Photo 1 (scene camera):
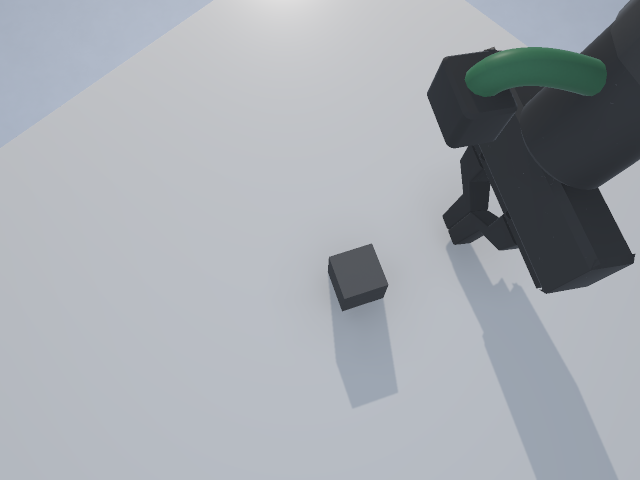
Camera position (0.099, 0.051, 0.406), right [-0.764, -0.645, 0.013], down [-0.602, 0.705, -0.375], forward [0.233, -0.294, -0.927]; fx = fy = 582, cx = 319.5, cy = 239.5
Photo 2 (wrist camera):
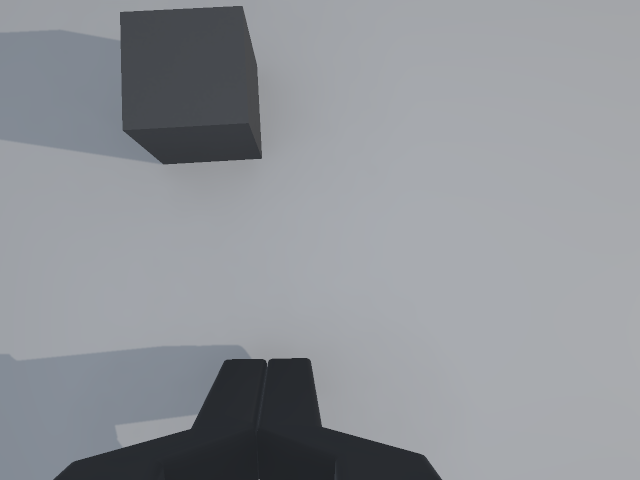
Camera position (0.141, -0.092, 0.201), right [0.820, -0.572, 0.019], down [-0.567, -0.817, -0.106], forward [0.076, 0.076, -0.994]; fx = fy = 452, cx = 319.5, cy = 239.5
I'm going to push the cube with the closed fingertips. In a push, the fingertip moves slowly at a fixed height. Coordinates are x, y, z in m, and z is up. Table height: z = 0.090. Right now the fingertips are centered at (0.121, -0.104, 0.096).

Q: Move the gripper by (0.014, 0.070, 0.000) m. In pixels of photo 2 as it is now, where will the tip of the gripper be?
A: (151, 105)

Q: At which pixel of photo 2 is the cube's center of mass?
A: (198, 93)

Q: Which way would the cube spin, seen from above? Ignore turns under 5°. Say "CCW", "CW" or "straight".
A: CW
